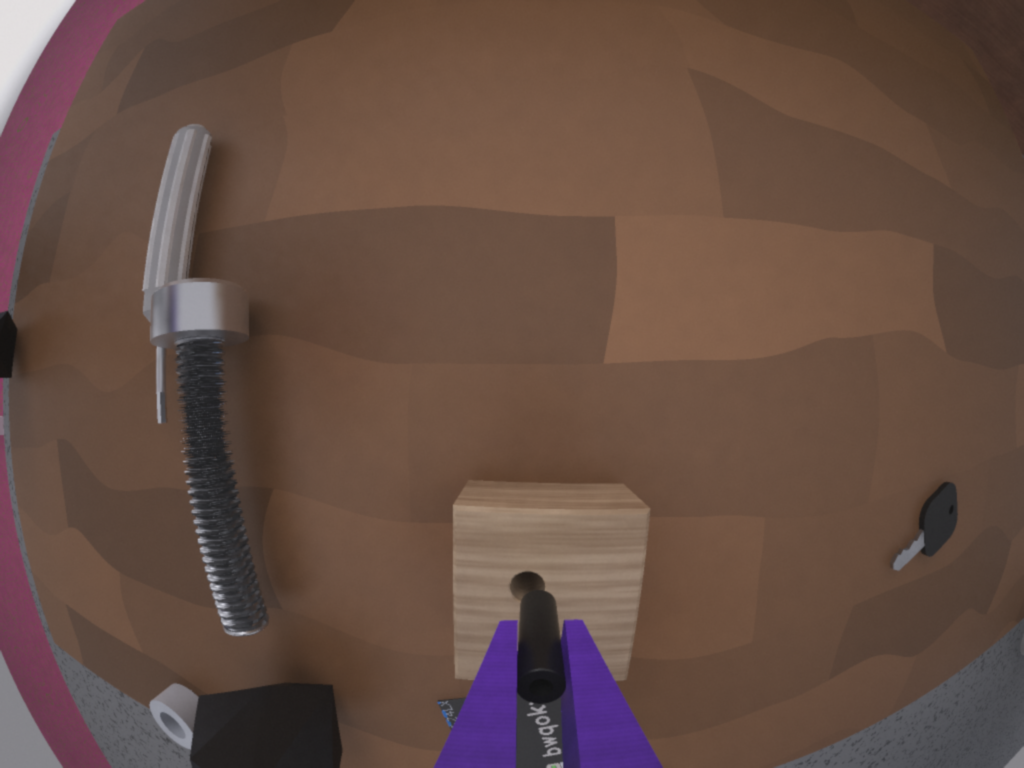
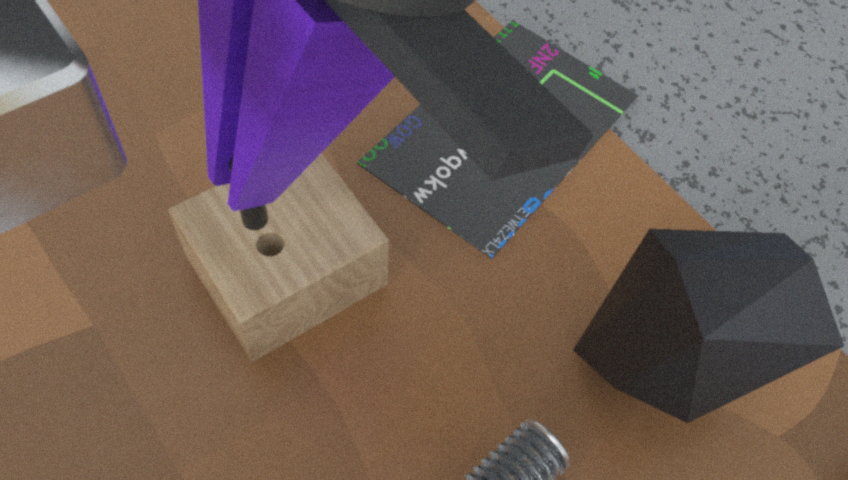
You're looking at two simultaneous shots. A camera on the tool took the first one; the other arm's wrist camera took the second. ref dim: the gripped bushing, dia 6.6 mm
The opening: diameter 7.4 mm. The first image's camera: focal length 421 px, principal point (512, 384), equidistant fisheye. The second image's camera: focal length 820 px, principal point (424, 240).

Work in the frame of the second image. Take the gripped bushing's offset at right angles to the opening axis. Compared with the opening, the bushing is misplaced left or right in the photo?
Left
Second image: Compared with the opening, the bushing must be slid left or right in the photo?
Right
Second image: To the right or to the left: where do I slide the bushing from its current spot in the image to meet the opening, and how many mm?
To the right, 2.4 mm
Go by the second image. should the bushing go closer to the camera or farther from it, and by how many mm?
closer to the camera, 1.1 mm
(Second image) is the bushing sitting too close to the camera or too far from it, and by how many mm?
too far from the camera, 1.1 mm
